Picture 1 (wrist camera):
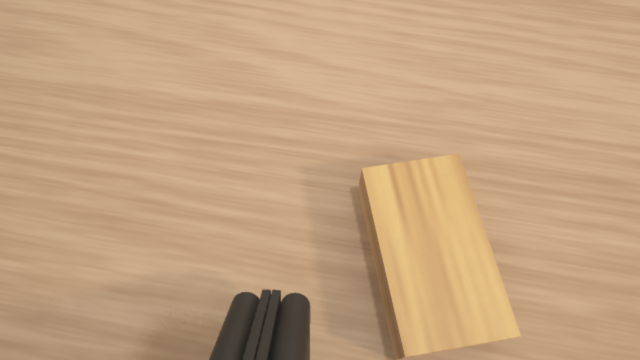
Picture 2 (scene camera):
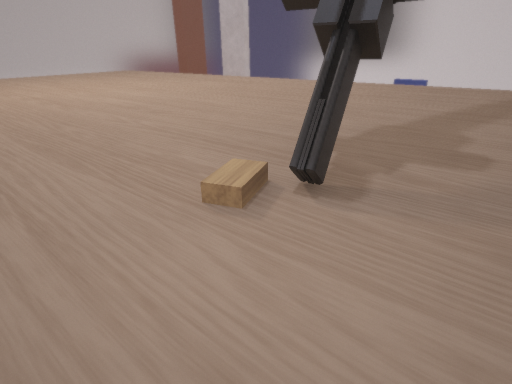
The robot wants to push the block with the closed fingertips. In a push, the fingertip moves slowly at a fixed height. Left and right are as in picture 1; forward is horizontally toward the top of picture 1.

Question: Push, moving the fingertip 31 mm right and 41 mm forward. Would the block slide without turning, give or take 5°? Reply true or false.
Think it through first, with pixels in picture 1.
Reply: The push goes from (272, 339) to (410, 160).
In picture 1, it goes mostly up.
The center of mass is at (428, 252).
The push's line passes left of the center of mass.
Pushing up, left of the center of mass, turns it clockwise.
Answer: false
